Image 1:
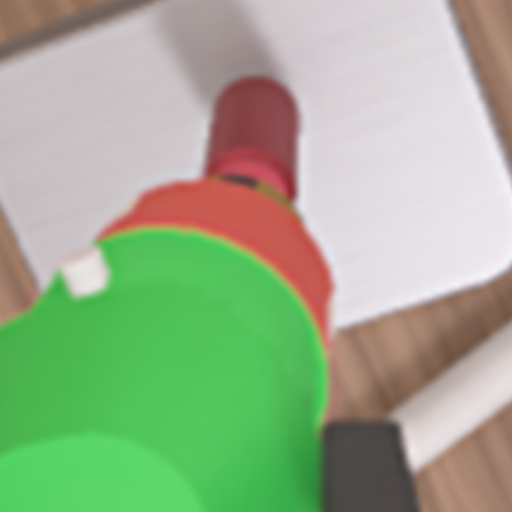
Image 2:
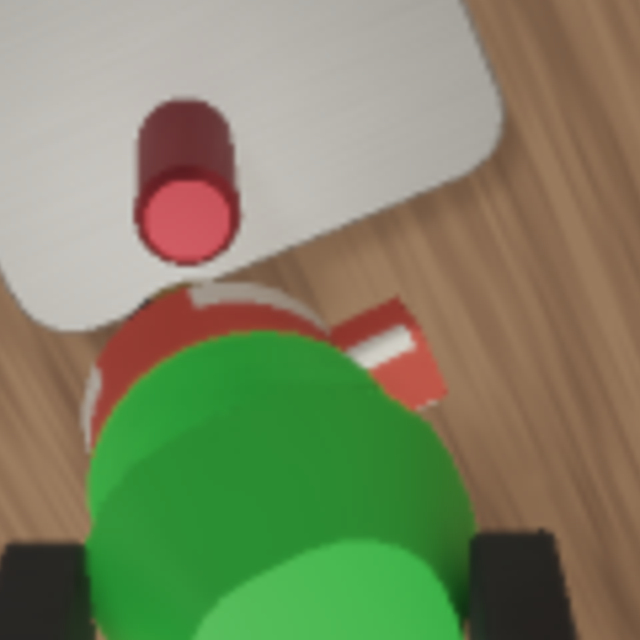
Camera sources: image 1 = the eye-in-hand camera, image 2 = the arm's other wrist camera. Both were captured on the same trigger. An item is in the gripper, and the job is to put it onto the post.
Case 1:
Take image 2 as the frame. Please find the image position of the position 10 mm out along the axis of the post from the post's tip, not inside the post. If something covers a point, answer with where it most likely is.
(189, 252)

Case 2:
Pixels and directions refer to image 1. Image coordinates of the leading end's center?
(235, 244)

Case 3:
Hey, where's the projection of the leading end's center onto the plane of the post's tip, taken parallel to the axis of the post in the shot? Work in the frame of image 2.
(191, 263)

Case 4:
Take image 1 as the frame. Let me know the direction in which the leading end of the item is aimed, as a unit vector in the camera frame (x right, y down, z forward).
[0.25, -0.36, 0.90]

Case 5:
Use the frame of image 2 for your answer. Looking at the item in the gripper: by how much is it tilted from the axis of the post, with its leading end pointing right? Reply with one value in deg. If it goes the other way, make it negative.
-9

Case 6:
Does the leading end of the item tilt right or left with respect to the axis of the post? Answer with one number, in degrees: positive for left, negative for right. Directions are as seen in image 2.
9

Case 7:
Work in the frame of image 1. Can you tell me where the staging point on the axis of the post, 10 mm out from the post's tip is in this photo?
(243, 231)

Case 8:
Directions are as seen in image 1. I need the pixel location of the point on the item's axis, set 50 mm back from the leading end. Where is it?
(112, 499)

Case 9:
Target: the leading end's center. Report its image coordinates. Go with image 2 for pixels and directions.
(195, 354)

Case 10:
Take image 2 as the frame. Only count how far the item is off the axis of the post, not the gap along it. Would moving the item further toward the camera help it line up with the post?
Yes

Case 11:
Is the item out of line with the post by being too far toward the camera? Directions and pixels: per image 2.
No

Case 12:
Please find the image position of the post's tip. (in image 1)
(247, 198)

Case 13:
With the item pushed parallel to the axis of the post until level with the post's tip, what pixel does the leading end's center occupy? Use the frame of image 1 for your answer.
(245, 158)

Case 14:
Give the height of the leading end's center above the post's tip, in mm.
25.0 mm

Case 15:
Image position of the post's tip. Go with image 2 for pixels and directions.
(187, 220)

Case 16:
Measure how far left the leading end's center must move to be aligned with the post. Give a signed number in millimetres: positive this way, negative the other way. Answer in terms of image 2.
0.2

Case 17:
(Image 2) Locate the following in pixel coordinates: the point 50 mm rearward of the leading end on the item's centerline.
(307, 615)
